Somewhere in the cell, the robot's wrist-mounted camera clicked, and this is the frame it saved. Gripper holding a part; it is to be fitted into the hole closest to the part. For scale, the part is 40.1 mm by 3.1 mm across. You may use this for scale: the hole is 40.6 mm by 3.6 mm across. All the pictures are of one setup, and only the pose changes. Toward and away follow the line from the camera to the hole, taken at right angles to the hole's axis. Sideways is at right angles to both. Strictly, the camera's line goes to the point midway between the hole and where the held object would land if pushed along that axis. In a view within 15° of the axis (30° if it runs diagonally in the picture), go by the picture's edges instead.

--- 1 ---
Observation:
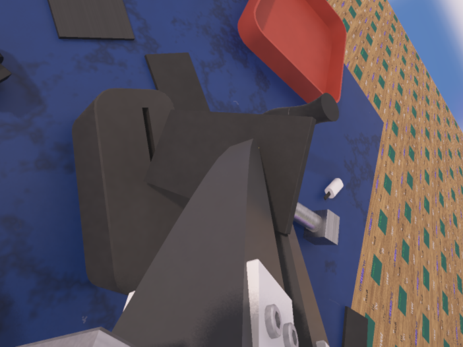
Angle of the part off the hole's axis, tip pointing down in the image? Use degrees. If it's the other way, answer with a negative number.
-20
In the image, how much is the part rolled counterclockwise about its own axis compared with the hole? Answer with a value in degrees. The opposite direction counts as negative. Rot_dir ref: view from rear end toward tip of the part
-23
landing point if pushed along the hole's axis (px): [153, 148]

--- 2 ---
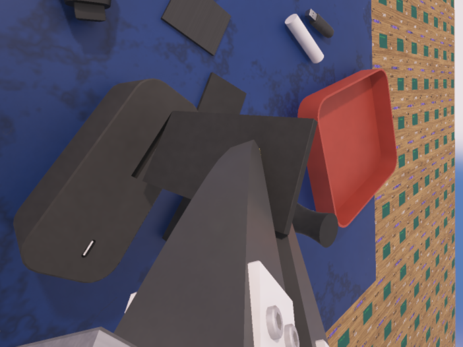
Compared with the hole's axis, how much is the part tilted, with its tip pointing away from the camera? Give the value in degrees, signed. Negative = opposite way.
-6
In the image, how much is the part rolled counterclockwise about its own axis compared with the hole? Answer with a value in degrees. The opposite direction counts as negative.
9
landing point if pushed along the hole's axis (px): [155, 144]

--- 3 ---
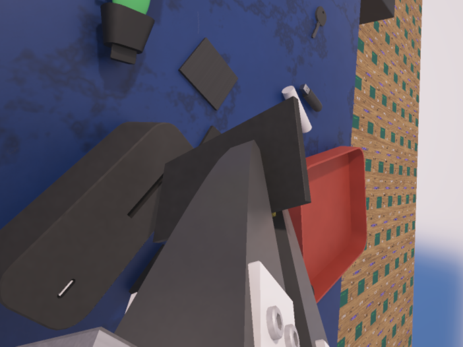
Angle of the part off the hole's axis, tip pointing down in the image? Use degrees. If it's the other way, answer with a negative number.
21
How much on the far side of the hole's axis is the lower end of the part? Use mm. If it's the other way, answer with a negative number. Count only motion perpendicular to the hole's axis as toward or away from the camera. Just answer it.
-3
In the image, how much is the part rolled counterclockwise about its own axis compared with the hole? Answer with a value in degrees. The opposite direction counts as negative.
26
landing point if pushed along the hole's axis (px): [147, 195]

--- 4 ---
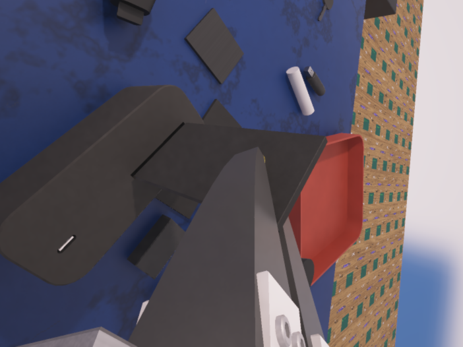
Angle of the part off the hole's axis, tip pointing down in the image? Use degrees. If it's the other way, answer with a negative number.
0
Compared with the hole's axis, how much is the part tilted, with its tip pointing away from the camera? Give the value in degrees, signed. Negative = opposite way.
0
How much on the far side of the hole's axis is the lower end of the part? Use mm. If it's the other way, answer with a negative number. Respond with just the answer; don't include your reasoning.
0
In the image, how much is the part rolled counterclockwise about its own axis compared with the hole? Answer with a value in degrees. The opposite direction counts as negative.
0
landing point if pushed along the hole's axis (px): [160, 148]

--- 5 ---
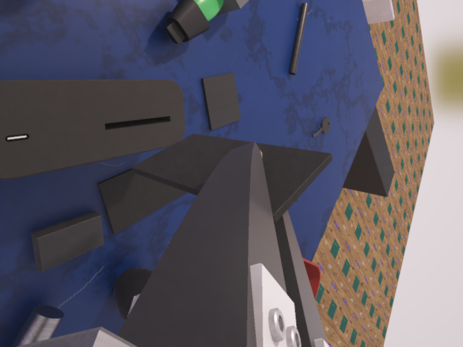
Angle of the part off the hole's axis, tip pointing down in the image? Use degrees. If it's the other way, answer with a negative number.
0
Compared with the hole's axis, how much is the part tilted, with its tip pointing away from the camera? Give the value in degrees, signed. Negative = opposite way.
0
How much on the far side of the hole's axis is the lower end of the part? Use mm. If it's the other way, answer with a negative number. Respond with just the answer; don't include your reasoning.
4
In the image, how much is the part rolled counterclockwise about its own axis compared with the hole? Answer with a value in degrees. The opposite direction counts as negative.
16
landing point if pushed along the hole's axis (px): [141, 146]

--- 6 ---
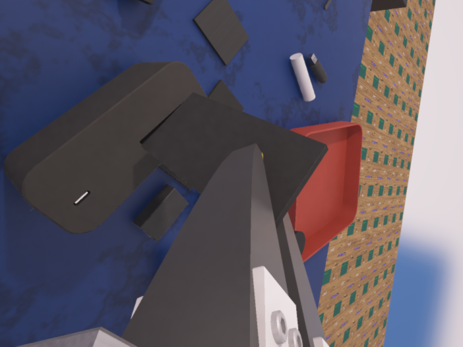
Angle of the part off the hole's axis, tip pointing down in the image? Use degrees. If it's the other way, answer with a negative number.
-10
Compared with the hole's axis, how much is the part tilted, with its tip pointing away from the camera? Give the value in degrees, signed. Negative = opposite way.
0
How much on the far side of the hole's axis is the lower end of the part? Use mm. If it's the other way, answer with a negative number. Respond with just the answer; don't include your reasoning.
-7
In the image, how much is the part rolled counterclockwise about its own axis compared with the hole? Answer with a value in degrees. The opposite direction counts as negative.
9
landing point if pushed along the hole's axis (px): [156, 117]

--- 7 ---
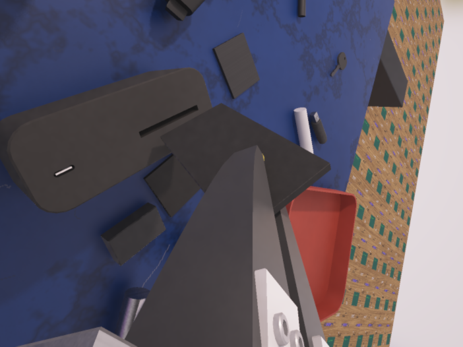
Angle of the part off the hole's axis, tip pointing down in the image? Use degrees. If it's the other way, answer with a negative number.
-15
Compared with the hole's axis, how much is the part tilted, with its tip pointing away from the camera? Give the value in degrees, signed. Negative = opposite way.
12
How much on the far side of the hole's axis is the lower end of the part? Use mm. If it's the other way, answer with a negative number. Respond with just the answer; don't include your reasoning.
7
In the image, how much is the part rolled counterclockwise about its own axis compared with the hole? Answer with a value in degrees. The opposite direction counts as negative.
9
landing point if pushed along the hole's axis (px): [181, 119]

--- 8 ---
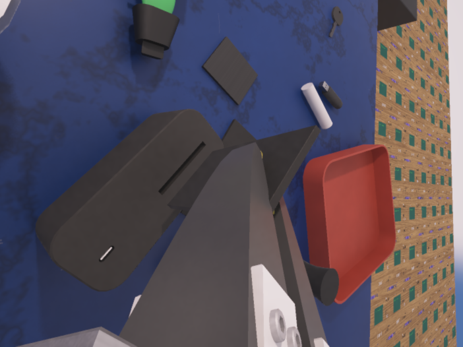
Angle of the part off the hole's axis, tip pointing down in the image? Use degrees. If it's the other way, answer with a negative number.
6
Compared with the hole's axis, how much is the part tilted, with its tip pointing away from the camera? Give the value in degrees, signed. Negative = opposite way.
11
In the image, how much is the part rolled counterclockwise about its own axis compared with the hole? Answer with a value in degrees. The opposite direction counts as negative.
0
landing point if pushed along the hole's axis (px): [183, 176]
